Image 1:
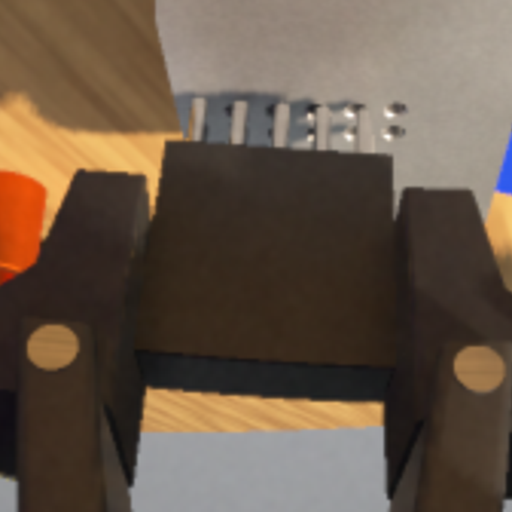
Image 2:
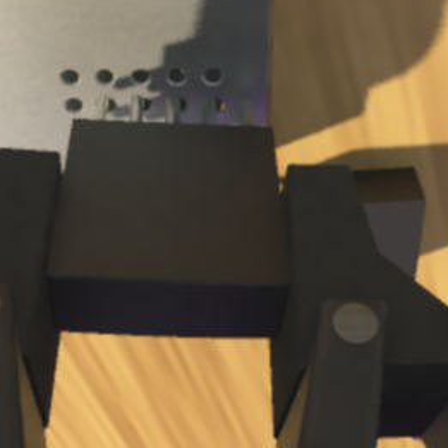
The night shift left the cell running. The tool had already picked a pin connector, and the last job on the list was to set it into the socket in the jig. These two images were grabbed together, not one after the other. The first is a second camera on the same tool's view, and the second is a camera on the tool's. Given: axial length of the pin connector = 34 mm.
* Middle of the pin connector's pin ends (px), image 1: [281, 120]
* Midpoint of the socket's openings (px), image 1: [316, 122]
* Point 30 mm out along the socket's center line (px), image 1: [315, 343]
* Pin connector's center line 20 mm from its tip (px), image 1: [271, 262]
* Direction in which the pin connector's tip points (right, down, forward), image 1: [0.04, -0.74, 0.67]
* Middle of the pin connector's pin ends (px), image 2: [172, 115]
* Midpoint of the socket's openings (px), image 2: [142, 91]
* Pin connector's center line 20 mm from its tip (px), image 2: [169, 218]
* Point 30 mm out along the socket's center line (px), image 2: [122, 247]
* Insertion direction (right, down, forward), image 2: [0.01, -0.53, 0.84]
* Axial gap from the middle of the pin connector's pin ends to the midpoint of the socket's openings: 1.7 mm
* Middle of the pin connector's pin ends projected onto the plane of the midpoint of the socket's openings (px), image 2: [172, 108]
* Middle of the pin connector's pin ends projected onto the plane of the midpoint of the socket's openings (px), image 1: [281, 109]
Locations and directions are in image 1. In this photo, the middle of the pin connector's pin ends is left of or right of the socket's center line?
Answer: Left
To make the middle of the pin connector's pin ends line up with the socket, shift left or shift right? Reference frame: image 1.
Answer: Right
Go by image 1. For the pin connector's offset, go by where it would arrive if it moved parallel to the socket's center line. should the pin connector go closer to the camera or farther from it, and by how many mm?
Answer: farther from the camera, 2.7 mm
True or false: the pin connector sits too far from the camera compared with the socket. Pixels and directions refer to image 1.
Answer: False
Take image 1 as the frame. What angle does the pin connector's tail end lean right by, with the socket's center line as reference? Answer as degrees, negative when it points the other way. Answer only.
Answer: -2
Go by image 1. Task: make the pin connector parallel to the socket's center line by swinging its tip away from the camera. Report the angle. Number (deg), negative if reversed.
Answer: -2
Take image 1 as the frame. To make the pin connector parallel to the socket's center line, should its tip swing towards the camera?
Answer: Yes
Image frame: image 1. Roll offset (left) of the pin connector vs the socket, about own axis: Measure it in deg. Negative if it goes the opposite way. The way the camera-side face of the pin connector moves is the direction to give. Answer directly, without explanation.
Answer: -5
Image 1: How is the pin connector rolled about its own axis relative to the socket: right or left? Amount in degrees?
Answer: 5° right
